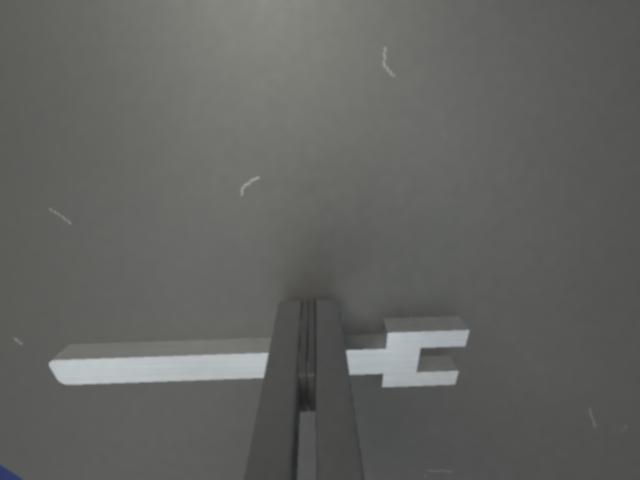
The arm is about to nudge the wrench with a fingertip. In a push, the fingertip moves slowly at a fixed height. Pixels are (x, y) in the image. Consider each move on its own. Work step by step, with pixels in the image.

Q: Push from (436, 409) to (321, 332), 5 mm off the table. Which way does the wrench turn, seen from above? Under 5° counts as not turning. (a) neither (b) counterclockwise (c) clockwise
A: Center of mass: (279, 357)
Looking along the push, its line passes 23 mm right of the center of mass.
Pushing on the right turns it counterclockwise.
Answer: b

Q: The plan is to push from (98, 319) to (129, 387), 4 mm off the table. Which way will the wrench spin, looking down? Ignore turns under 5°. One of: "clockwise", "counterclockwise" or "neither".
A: Center of mass: (279, 357)
Looking along the push, its line passes 73 mm right of the center of mass.
Pushing on the right turns it counterclockwise.
Answer: counterclockwise
